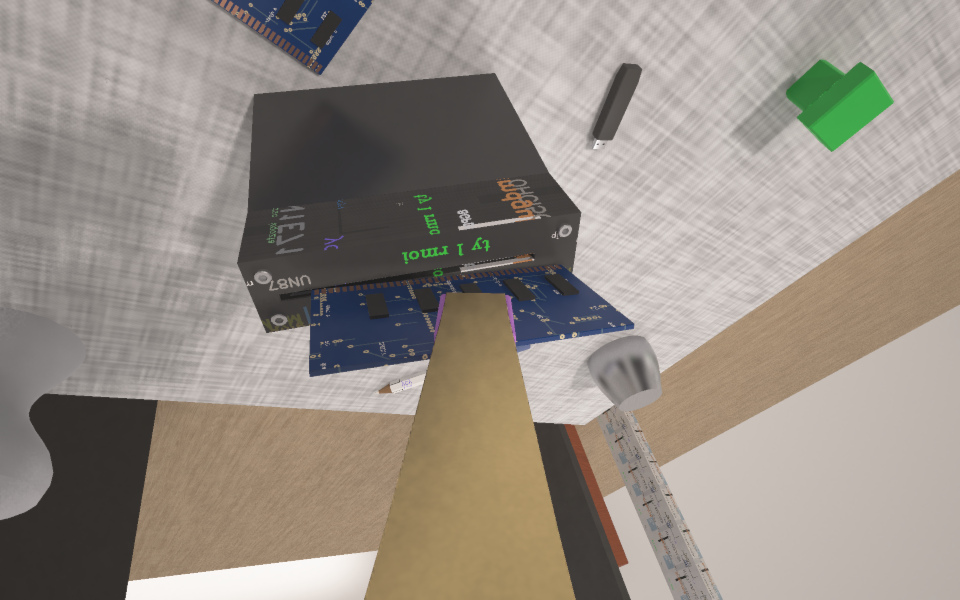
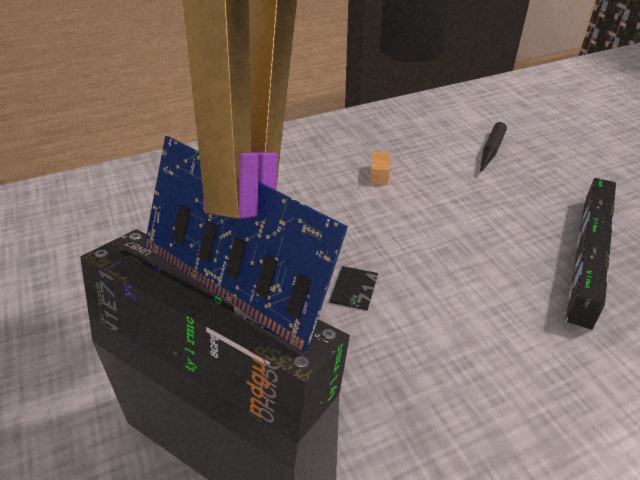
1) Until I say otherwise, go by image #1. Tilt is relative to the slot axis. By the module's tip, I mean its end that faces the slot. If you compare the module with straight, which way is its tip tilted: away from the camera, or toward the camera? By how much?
Away from the camera, 14 degrees
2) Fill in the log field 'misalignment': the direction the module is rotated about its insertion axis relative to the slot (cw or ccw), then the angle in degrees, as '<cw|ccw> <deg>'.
cw 5
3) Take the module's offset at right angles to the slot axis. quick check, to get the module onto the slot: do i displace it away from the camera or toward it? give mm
toward the camera, 2 mm
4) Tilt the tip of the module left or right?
Right
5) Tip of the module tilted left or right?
Left
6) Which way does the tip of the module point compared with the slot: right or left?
Left
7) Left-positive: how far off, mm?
-9 mm
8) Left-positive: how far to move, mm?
9 mm
